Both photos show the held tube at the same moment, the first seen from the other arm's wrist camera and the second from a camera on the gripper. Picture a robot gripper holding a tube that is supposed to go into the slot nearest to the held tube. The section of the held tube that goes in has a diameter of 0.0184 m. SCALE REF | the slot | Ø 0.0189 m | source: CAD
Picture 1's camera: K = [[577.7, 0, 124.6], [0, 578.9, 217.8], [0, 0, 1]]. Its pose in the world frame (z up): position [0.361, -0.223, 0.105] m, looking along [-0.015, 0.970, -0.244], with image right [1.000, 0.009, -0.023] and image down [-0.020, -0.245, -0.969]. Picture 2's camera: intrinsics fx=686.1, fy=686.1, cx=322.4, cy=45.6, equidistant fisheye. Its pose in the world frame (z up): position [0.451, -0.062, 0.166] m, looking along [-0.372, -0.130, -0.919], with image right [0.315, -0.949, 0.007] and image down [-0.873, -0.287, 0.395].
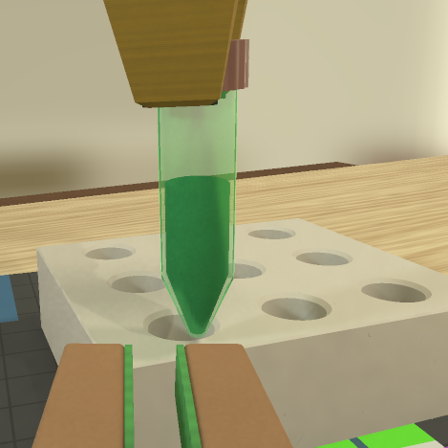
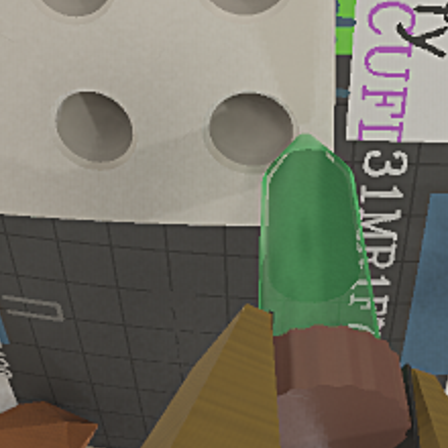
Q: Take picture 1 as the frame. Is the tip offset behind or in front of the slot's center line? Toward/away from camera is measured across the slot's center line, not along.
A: In front

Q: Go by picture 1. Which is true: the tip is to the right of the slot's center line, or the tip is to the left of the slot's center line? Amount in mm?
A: Right, 4 mm

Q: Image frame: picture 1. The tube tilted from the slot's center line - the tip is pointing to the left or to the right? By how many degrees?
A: 0°

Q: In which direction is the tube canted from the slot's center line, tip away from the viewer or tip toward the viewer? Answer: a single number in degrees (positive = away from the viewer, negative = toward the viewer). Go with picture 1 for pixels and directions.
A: 3
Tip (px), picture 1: (197, 333)
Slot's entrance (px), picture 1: (181, 323)
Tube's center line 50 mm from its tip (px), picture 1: (197, 143)
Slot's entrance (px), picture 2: (250, 133)
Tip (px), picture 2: (305, 142)
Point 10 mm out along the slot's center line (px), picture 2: (246, 158)
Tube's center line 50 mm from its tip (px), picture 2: (316, 312)
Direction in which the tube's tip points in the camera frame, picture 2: [-0.06, -0.42, 0.90]
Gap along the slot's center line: 2 mm
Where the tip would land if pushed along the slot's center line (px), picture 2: (305, 136)
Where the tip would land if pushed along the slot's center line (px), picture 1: (197, 342)
